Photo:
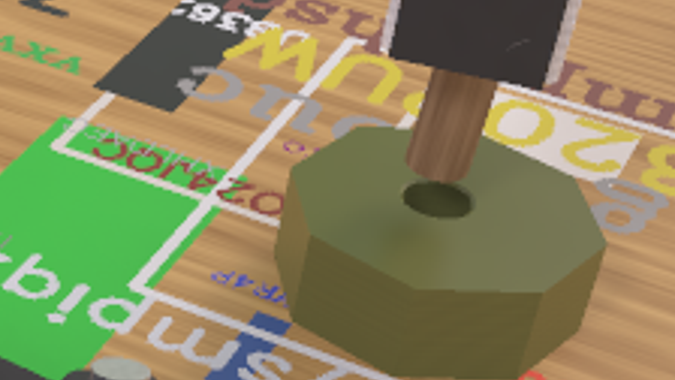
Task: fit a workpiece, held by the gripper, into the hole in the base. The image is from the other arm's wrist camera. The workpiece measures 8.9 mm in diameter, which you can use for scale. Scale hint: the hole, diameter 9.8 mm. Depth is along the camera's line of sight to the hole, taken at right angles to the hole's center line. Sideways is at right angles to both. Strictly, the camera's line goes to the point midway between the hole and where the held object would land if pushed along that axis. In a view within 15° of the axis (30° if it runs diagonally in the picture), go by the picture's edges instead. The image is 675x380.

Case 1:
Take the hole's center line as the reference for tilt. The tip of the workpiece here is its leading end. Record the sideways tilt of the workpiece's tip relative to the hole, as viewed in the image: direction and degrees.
Left, 3°
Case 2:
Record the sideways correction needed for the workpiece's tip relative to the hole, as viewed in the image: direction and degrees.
Right, 3°
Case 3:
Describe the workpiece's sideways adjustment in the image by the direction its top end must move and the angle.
Left, 3°
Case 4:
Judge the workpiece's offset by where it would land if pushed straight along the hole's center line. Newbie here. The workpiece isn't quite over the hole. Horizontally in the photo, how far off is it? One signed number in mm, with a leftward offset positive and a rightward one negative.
+1 mm
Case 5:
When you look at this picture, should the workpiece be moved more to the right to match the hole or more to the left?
right
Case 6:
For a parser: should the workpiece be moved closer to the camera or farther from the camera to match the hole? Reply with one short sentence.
It should be moved farther from the camera.
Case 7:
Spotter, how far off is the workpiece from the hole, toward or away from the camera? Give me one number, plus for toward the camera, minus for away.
+2 mm
